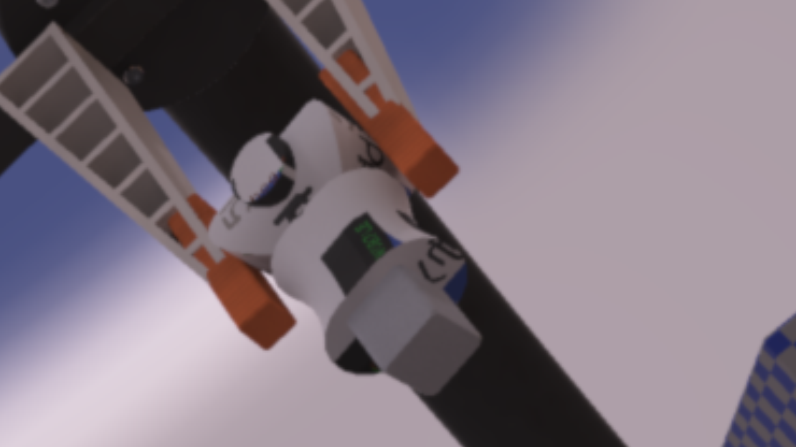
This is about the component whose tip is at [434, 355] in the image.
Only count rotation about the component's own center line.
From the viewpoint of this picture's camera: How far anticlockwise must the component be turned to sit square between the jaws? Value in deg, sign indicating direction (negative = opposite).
-9
